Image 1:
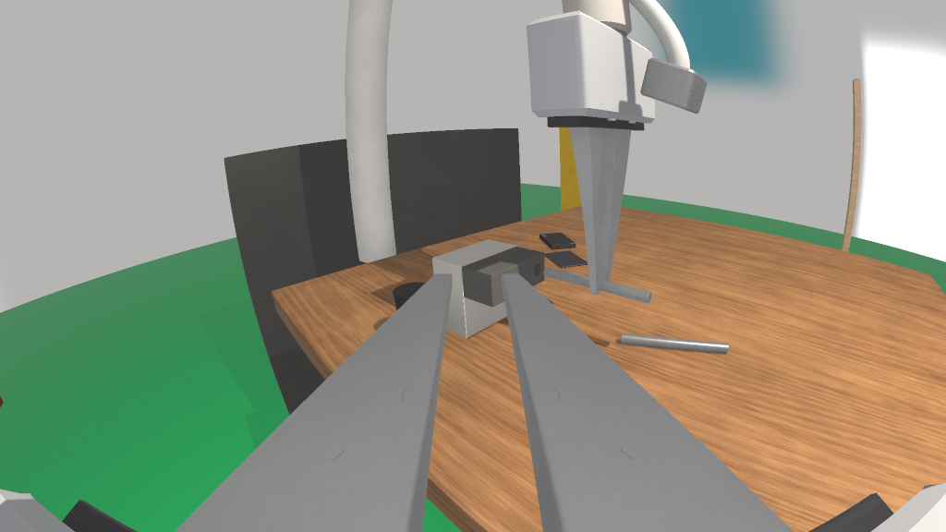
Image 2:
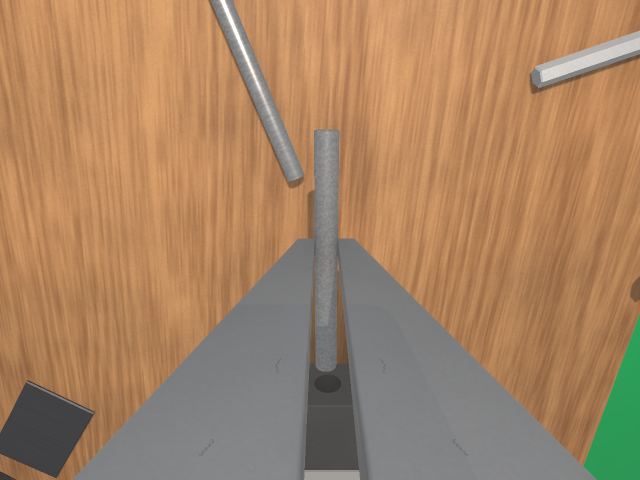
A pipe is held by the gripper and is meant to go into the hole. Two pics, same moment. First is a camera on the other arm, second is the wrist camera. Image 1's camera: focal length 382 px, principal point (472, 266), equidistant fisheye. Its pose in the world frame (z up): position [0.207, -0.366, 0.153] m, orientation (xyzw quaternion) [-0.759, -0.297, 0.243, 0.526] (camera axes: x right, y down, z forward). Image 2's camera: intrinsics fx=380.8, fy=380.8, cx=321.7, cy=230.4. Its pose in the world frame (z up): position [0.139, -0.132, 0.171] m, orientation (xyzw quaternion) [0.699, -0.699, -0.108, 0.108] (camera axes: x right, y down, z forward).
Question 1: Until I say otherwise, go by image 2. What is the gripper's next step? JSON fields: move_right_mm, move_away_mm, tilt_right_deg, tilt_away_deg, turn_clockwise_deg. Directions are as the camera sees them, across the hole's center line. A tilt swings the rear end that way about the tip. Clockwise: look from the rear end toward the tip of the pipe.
{"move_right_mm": 0.8, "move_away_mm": -0.1, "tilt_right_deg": 0, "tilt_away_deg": 0, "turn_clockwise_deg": 0}
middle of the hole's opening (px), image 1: (537, 269)
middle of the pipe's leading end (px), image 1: (546, 271)
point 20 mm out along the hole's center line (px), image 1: (558, 275)
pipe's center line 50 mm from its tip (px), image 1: (603, 286)
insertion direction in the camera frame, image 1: [-0.71, -0.19, 0.68]
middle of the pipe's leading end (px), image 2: (325, 364)
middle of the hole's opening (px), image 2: (327, 383)
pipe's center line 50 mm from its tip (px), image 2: (326, 240)
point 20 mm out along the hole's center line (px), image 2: (328, 338)
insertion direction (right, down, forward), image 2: [0.00, 0.95, 0.30]
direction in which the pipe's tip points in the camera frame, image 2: [0.00, 0.95, 0.30]
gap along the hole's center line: 8.4 mm
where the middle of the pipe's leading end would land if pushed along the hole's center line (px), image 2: (325, 383)
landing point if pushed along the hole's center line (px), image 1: (538, 269)
